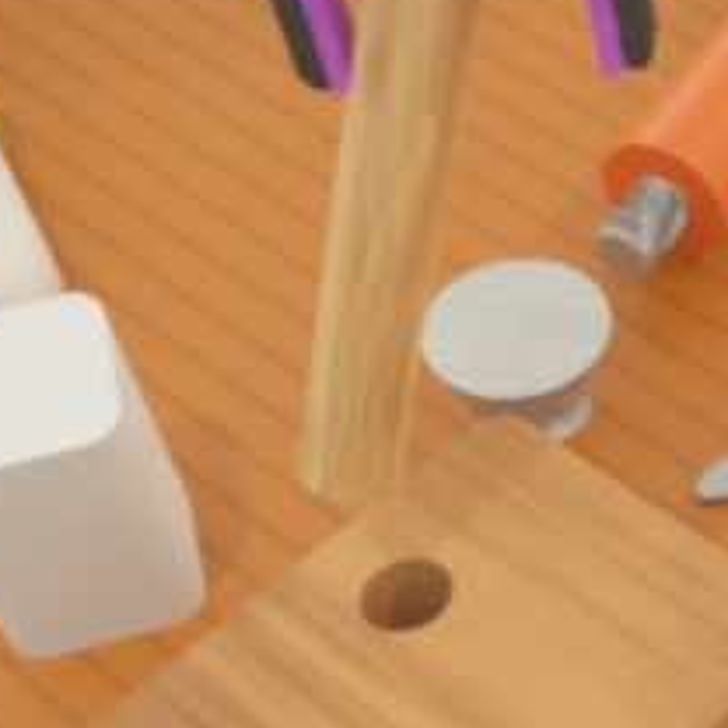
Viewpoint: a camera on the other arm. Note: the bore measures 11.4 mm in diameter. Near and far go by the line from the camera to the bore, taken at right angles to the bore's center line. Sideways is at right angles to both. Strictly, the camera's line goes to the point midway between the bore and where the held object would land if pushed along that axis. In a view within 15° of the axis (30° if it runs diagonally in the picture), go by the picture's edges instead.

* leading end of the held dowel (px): (347, 475)
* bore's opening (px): (406, 594)
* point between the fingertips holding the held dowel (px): (482, 67)
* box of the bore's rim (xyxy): [358, 558, 453, 632]
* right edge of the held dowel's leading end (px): (395, 476)
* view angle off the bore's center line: 44°
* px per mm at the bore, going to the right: 8.6

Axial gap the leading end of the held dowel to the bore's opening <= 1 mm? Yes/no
no
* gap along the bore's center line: 0.0154 m
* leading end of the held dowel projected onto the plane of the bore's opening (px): (383, 565)
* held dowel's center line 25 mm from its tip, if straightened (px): (280, 308)

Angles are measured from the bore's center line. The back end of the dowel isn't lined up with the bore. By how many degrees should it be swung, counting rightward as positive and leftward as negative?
-25°

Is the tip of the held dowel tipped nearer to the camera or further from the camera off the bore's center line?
nearer

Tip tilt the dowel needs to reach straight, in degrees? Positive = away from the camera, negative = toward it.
+5°

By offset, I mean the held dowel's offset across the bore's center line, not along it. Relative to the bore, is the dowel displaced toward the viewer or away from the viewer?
Away from the viewer

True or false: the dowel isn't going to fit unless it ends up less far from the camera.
True
